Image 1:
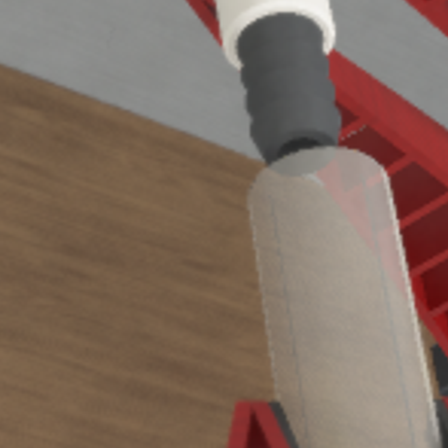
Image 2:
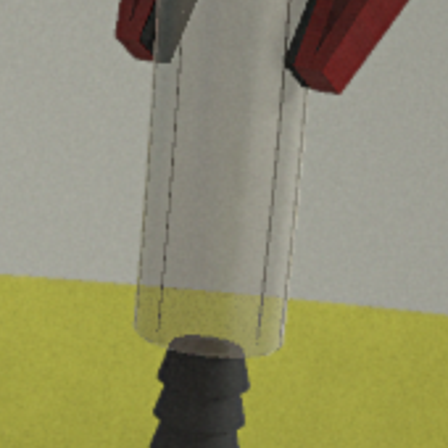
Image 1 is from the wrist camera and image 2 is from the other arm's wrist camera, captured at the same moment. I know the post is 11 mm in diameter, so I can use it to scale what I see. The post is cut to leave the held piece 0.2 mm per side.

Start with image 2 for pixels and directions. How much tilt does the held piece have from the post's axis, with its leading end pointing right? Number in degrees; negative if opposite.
0

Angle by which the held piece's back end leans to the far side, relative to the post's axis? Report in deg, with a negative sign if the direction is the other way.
0

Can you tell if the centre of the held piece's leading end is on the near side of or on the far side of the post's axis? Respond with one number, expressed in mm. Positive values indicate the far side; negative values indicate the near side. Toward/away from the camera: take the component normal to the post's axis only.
-4.6

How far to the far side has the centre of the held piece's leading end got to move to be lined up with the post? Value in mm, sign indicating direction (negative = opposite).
4.6
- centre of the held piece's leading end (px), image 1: (318, 191)
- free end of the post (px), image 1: (300, 153)
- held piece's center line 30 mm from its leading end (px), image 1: (356, 410)
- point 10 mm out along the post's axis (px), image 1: (312, 221)
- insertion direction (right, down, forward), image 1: [-0.02, -0.83, 0.55]
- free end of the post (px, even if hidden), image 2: (207, 346)
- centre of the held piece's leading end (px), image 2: (207, 335)
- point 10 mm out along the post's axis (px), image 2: (216, 261)
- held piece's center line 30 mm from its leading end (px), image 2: (232, 65)
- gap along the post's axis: 2.5 mm
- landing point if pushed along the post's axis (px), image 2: (205, 357)
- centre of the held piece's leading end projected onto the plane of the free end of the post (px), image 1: (315, 174)

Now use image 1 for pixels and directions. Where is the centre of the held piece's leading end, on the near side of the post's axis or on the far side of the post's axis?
far side

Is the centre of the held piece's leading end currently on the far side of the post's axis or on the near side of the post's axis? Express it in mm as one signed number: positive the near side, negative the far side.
-4.5
